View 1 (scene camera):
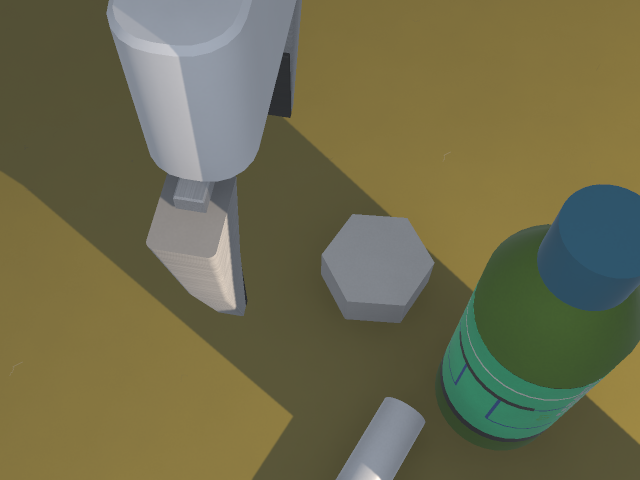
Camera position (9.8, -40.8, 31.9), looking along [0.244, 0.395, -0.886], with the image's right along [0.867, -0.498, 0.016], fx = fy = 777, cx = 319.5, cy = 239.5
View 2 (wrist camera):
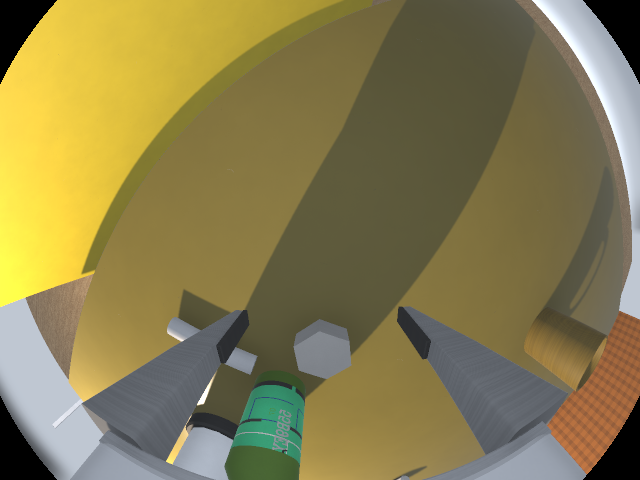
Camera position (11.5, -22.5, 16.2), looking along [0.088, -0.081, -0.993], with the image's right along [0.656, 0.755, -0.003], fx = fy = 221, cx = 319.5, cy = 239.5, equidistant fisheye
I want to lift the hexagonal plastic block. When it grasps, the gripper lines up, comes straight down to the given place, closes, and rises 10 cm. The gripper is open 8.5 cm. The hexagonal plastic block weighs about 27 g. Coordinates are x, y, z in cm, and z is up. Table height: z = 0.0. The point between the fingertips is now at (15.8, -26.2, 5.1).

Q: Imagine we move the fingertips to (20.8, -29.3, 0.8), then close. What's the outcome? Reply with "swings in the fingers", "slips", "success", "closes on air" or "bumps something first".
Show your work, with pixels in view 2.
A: Open fingertips: (282, 355) and (382, 351)
Their height above the table: 0.8 cm
Way in: clear.
The fingers overlap it by 1.2 cm from their tips.
Width at the pads: 4.3 cm
Once gripped, the pads press on it head-on.
Weight: about 27 g
Center of mass: (323, 350), 0.8 cm horizontally from the middle of where it's gripped
The pads can hold that.
Answer: success
